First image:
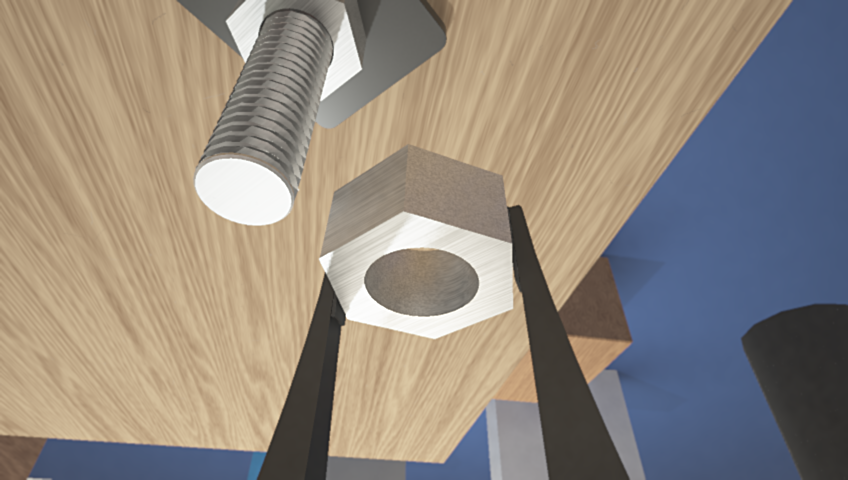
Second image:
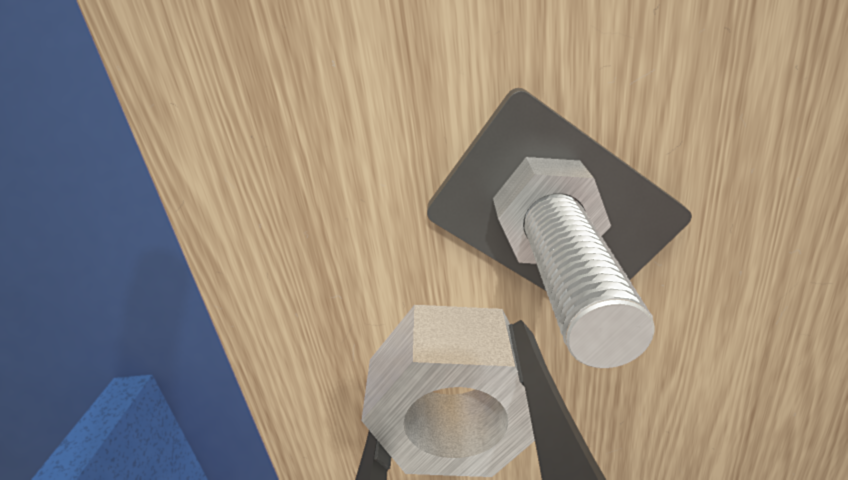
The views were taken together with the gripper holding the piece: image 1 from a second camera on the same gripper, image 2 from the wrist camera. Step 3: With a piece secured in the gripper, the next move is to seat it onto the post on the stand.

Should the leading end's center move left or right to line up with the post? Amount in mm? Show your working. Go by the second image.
Leading end at (451, 362), post at (610, 337)
Gap along the axis ≈ 1.9 mm
Pushed straight on, it lands at (451, 357)
Its miss has a component of 159.5 px left
Scale that way ≈ 3.74 px/mm
Offset = 159.5 / 3.74 = 42.6 mm
Answer: Right, 42.6 mm
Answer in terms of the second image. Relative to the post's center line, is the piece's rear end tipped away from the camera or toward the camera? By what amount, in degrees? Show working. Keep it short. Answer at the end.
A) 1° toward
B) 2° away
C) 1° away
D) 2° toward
Leading end at (451, 362)
20 mm back along its center line: (455, 423)
If it were straight, that would be at (453, 421)
The difference has a component of 2.1 px away from the camera
At about 3.08 px/mm, that's 2.1 / 3.08 = 0.7 mm
Its rear end leans asin(0.7 / 20) = 2° that way, so its leading end points toward the camera
Answer: B
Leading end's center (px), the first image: (423, 217)
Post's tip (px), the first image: (244, 194)
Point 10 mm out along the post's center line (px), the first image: (232, 225)
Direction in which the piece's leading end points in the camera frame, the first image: [0.02, -0.74, 0.67]
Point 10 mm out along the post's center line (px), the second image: (623, 363)
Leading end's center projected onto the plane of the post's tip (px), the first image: (423, 211)
